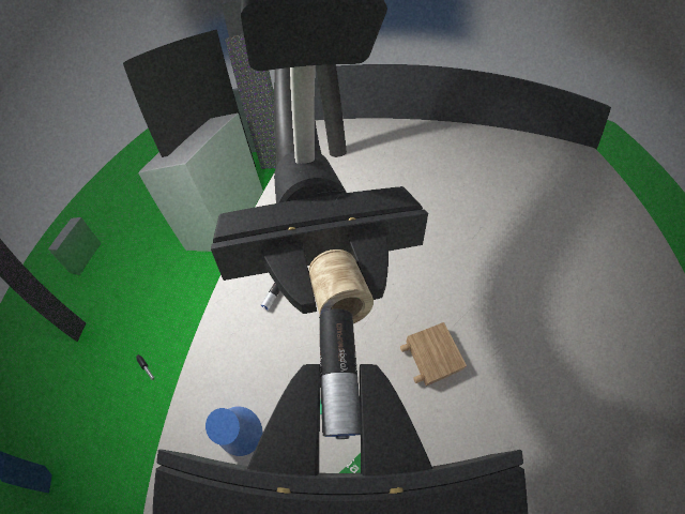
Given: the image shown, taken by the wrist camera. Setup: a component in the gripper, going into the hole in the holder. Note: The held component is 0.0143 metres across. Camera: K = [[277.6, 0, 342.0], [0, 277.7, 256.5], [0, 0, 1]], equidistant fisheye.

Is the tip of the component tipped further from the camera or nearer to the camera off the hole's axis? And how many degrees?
Nearer, 8°
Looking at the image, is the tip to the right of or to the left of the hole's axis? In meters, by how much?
Left, 0.006 m
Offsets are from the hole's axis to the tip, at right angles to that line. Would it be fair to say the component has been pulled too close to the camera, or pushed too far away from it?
pulled
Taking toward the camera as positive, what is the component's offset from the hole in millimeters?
1 mm
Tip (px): (335,316)
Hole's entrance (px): (347,310)
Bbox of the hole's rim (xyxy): [331, 298, 363, 320]
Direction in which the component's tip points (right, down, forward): [-0.06, -0.77, 0.64]
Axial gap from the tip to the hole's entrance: 0.002 m
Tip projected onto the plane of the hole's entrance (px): (334,312)
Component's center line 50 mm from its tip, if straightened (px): (373,426)
